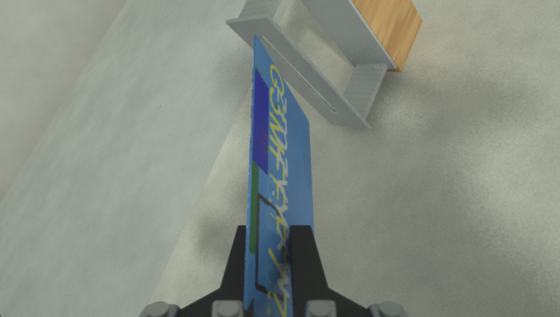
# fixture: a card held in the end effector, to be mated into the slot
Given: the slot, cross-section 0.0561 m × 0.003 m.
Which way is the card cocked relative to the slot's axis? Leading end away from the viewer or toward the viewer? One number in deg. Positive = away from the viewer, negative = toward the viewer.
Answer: 21
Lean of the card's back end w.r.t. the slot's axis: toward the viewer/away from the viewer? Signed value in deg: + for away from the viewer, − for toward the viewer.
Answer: -21
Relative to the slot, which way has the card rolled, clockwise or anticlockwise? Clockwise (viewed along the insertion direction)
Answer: clockwise
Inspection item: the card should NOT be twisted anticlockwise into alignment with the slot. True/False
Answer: False
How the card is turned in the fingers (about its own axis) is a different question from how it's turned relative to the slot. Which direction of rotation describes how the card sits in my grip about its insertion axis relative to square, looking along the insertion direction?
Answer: Counterclockwise
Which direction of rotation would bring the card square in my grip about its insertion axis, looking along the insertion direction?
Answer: Clockwise
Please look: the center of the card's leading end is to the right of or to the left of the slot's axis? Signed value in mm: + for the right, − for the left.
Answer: -5.2
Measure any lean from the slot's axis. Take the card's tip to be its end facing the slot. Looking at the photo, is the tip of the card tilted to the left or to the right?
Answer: To the left.
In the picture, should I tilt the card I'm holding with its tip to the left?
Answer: No
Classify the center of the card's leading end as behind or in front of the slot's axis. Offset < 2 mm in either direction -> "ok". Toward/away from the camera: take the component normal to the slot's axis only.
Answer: in front
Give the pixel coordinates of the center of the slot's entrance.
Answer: (301, 79)
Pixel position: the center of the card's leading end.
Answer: (285, 83)
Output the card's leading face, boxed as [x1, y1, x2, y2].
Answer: [255, 36, 308, 119]
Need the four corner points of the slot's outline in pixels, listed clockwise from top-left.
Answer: (258, 37), (263, 37), (337, 112), (332, 112)
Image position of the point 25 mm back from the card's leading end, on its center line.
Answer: (286, 140)
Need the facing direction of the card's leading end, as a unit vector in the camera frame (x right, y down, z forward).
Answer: [0.00, -0.87, 0.49]
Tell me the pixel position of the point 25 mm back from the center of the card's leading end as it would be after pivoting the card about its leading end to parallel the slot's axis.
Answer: (257, 141)
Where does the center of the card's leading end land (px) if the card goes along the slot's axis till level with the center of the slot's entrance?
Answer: (298, 56)
